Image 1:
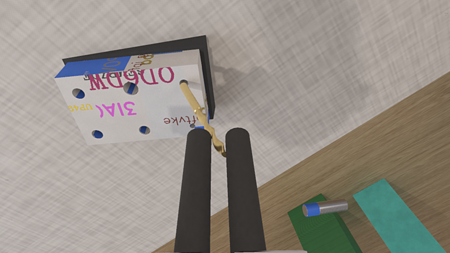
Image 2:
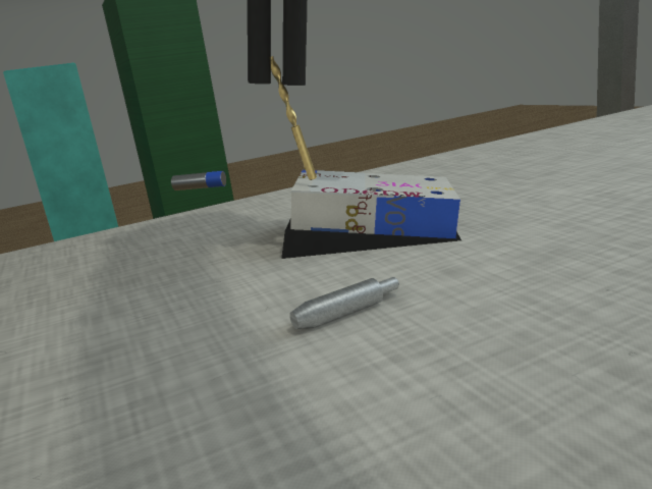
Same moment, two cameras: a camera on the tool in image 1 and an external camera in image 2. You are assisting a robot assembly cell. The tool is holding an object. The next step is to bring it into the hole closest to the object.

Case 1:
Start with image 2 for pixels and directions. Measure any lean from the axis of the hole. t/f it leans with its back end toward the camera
false
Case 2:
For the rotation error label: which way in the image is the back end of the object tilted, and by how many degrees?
Left, 21°
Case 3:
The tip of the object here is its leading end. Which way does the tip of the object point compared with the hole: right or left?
Right
